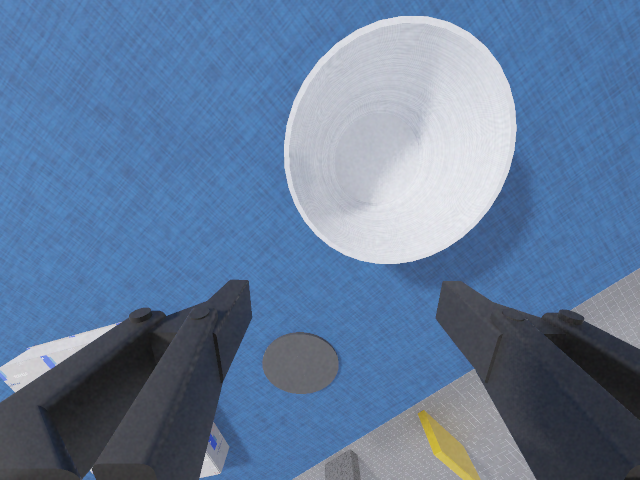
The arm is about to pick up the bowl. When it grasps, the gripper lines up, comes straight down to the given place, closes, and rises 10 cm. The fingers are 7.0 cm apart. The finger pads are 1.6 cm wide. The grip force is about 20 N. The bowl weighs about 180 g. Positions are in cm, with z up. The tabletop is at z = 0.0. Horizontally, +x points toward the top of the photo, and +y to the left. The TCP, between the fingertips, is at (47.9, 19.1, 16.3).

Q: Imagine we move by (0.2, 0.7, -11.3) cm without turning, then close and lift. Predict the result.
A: It swings in the fingers, since they grip too far from its center of mass.

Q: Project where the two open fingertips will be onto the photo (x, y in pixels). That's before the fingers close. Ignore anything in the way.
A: (279, 222) and (363, 222)

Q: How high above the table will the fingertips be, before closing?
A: 5.0 cm
